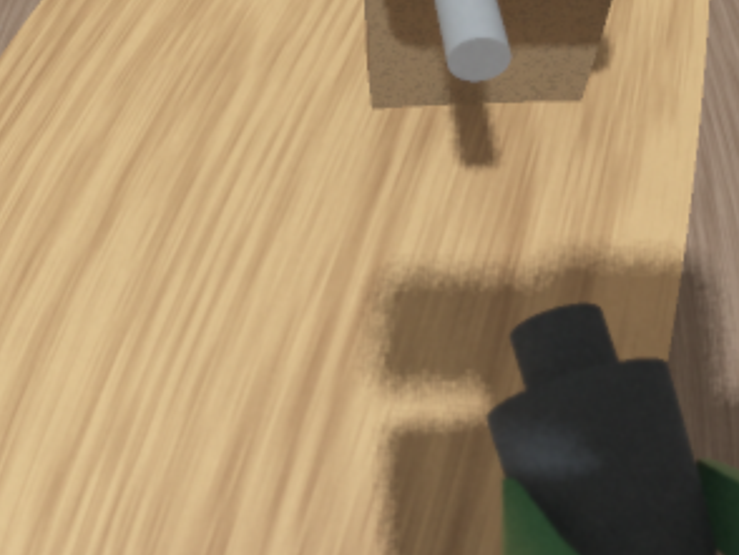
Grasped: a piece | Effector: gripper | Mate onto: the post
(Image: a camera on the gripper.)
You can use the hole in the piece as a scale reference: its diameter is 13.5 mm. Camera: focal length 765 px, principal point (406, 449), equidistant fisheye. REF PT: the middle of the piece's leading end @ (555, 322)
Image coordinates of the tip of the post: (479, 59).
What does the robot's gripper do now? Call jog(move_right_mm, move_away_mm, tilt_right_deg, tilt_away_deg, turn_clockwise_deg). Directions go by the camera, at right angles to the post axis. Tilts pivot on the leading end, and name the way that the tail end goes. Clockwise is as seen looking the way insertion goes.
jog(-3.7, -9.6, -7, -6, 0)
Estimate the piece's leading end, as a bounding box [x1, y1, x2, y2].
[508, 302, 601, 342]
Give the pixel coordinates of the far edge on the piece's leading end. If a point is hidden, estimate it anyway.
(556, 336)
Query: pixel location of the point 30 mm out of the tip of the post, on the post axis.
(505, 180)
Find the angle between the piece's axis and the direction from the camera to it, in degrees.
73
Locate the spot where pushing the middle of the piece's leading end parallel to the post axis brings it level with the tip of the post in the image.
(505, 87)
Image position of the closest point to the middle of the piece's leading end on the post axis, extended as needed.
(528, 303)
